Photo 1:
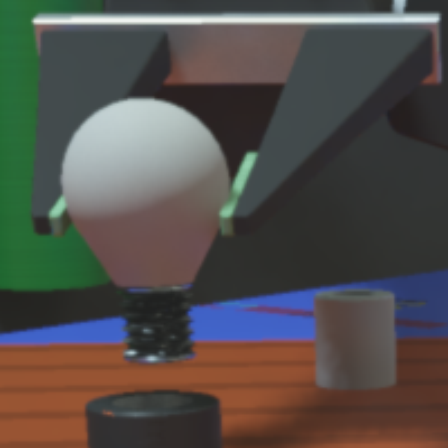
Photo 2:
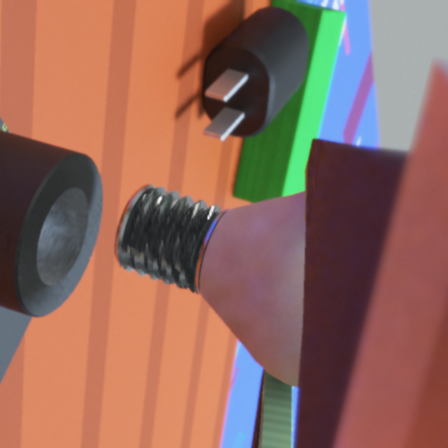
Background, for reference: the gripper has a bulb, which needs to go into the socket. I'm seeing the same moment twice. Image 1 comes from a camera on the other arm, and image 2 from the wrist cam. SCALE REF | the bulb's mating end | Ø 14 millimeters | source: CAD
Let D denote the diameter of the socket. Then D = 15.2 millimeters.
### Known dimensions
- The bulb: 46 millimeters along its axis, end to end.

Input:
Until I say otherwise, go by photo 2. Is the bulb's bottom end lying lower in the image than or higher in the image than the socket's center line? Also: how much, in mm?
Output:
5 mm higher

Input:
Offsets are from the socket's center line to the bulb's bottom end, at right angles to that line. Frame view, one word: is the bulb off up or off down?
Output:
up

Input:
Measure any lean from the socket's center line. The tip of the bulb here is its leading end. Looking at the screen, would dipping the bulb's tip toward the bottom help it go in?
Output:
Yes

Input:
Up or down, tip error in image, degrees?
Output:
Up 2°

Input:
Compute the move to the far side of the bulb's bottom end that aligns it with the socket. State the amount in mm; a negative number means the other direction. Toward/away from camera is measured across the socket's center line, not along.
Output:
-3

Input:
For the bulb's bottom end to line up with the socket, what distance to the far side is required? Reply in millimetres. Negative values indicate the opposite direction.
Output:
-3
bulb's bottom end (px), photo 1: [160, 358]
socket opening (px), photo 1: [153, 401]
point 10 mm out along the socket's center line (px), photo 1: [149, 349]
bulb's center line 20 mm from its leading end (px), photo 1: [151, 250]
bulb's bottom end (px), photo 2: [134, 225]
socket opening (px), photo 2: [63, 236]
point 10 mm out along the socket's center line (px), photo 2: [124, 254]
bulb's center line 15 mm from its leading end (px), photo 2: [225, 255]
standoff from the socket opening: 9 mm
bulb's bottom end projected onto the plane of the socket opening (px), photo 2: [81, 210]
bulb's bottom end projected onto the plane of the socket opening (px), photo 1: [163, 406]

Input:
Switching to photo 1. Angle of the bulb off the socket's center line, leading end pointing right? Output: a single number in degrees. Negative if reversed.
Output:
1
